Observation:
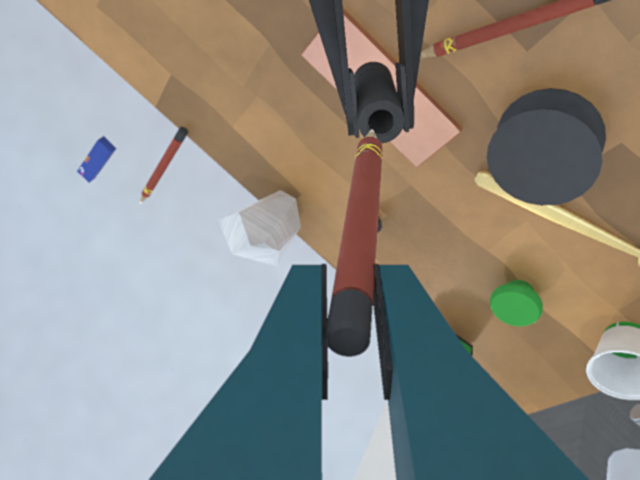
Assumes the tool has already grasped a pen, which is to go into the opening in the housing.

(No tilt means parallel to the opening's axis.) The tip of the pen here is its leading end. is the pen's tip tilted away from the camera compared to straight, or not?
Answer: yes
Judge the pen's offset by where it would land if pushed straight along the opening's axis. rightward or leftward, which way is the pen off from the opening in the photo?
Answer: leftward
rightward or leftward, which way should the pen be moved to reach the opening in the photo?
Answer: rightward
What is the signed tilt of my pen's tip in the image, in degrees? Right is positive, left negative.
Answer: 5.1°
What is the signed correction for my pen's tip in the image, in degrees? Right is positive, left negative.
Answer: -5.1°
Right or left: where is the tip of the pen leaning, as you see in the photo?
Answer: right
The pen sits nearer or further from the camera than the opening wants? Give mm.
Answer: Nearer, 1.9 mm.
